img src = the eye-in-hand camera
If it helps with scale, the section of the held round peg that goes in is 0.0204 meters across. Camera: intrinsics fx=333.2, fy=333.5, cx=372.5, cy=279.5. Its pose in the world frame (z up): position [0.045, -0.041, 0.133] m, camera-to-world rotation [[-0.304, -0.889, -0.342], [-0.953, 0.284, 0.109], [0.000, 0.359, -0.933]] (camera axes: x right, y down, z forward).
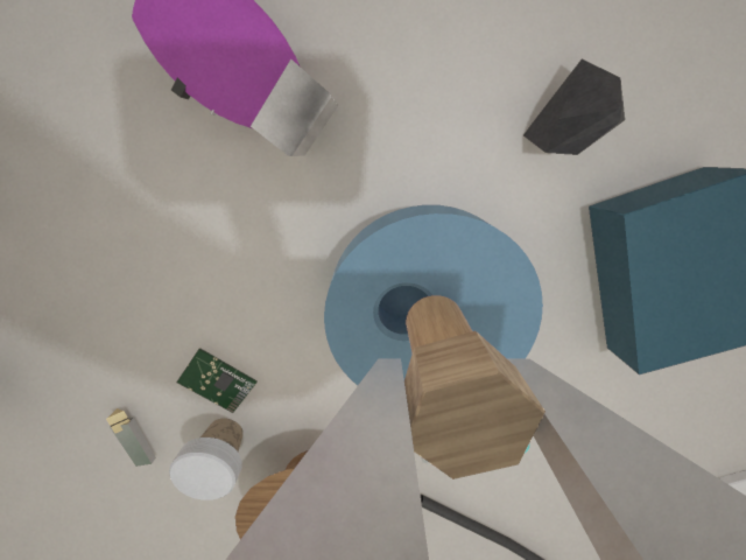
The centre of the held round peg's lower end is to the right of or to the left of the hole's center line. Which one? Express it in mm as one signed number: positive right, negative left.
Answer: 9.3
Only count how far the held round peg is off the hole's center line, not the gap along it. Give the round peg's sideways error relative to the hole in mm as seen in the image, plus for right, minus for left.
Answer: +9.3 mm
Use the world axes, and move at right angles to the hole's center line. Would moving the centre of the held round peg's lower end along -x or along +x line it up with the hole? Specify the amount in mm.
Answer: +x, 4.0 mm
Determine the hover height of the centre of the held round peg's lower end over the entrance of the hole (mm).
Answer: 2.8 mm
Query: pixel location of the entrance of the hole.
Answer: (405, 312)
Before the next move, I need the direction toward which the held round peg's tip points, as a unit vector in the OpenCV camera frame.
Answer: [0.00, -0.36, 0.93]
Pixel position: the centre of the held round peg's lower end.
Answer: (433, 318)
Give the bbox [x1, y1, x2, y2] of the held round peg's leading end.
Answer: [411, 298, 455, 338]
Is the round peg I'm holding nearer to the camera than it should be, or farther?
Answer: It's farther than it should be.
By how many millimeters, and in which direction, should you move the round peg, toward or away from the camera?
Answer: 3.9 mm toward the camera
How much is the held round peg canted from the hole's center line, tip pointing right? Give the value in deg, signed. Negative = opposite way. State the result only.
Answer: 0
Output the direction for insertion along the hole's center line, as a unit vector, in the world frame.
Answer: [0.00, 0.00, -1.00]
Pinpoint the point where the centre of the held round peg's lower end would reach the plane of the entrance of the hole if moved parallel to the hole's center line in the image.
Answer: (432, 315)
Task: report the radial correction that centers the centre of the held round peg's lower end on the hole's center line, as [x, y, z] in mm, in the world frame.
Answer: [4.0, 9.3, 0.0]
